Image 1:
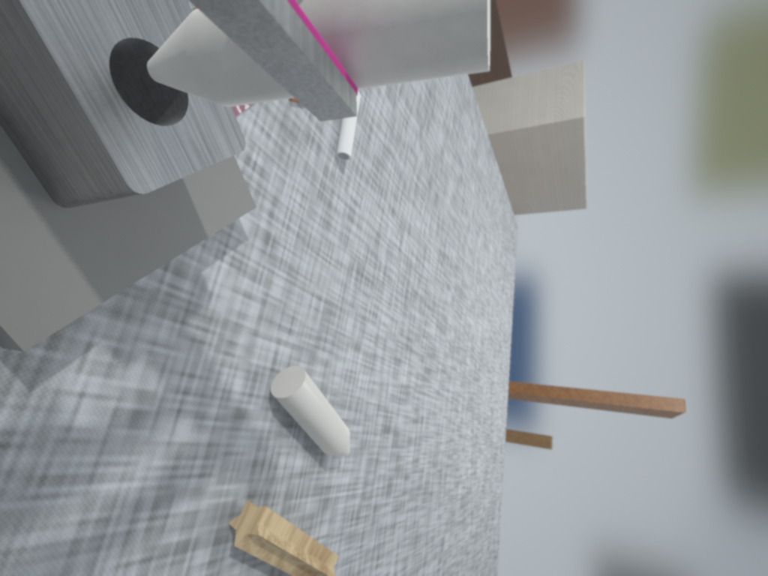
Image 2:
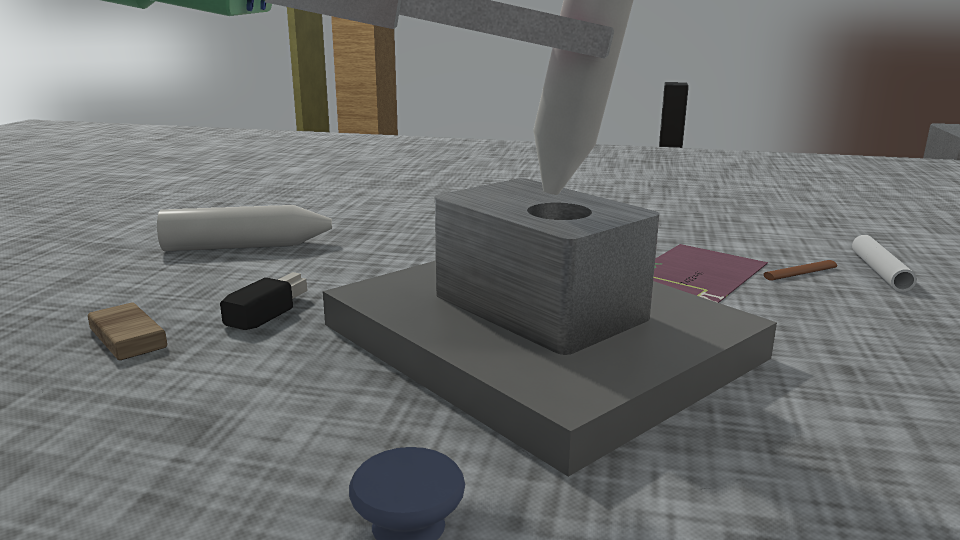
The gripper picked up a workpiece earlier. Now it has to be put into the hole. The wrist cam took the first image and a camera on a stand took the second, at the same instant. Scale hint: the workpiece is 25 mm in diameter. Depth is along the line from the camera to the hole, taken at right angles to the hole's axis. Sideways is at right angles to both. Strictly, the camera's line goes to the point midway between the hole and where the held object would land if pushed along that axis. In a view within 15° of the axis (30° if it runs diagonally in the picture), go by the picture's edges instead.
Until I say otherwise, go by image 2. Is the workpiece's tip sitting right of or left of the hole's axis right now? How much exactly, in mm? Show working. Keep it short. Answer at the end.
Tip at (550, 192), hole at (559, 211)
Gap along the axis ≈ 7.8 mm
Pushed straight in, it lands at (550, 211)
Its miss has a component of 9.3 px left
Scale that way ≈ 2.48 px/mm
Offset = 9.3 / 2.48 = 3.8 mm
Answer: left, 3.8 mm
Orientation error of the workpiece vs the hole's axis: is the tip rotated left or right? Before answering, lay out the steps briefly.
Tip at (550, 192)
50 mm back along its center line: (582, 66)
If it were straight, that would be at (555, 63)
The difference has a component of 26.3 px right
At about 2.66 px/mm, that's 26.3 / 2.66 = 9.9 mm
Its back end leans asin(9.9 / 50) = 11° that way, so its tip points left
Answer: left
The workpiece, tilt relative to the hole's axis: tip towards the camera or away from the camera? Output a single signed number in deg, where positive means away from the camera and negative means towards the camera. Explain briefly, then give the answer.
If it were straight, the workpiece would be seen about 76° from end-on
It's seen about 78° from end-on
Its back end leans 78 - 76 = 2° away from the camera, so its tip points towards the camera
Answer: -2
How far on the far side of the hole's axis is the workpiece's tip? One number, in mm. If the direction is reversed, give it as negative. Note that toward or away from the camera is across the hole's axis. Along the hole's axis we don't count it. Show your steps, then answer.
Image 2: tip at (550, 192), hole at (559, 211)
Image 1: tip at (155, 71), hole at (152, 83)
Let g be the gap along the axis, d the offset away from image 2's camera, and s the offset to the right in image 2
s ≈ -3.7 mm
In image 2 it looks 7.3 mm out along the axis: 0.96 g + 0.27 d = 7.3
In image 1 it looks -2.6 mm across the axis (down is positive): -0.58 d + 0.81 s = -2.6
Solving: g = 7.8 mm, d = -0.7 mm
Answer: -0.7
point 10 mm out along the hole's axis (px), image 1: (171, 75)
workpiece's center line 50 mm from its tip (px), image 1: (302, 45)
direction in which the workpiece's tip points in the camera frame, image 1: [-0.96, -0.01, 0.28]
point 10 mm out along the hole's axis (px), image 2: (560, 186)
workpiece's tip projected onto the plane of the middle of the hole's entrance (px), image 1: (140, 77)
